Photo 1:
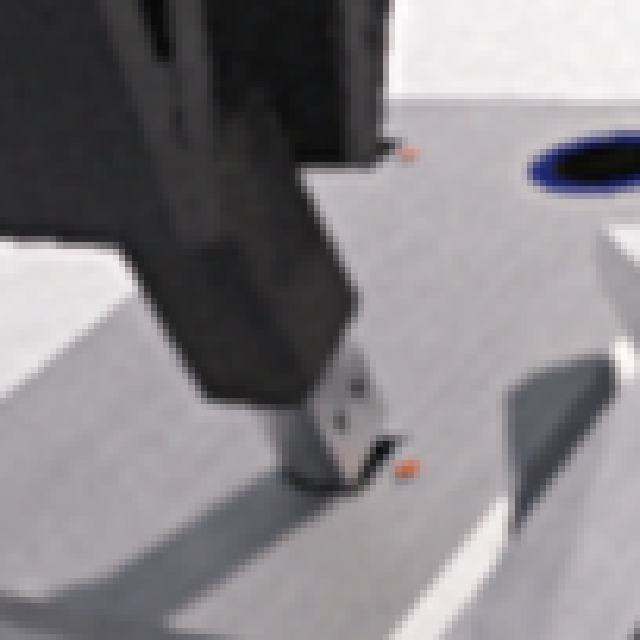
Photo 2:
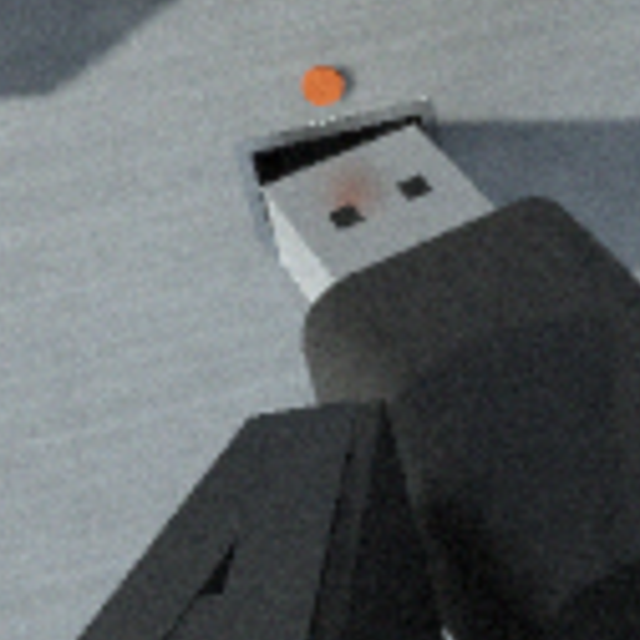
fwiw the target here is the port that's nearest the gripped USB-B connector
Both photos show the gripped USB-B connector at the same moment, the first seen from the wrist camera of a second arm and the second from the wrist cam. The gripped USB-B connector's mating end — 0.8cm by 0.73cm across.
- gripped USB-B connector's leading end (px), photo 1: [332, 446]
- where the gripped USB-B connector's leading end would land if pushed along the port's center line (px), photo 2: [352, 201]
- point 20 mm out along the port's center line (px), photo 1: [292, 243]
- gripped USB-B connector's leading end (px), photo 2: [353, 216]

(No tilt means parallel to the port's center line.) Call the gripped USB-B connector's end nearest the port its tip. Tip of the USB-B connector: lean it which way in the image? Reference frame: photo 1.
Left

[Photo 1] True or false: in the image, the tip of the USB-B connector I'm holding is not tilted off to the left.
True
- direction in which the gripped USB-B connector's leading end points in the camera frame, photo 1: [0.40, 0.71, 0.58]

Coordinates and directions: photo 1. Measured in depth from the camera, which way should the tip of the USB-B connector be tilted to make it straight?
Toward the camera

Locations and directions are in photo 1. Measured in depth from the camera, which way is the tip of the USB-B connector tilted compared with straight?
Away from the camera
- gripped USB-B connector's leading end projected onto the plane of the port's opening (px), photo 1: [335, 461]
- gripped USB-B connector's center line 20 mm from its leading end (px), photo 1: [245, 278]
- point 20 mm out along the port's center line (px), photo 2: [364, 452]
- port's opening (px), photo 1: [336, 461]
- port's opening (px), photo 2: [351, 199]
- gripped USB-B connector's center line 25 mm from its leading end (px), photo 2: [580, 487]

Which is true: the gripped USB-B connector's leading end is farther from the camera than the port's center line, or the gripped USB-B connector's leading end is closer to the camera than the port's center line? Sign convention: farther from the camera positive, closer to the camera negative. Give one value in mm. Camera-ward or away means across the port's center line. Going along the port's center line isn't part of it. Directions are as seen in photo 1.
+0.1

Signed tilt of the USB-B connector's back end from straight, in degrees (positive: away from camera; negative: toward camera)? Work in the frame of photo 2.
-3°

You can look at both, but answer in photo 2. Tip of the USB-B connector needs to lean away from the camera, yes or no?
No
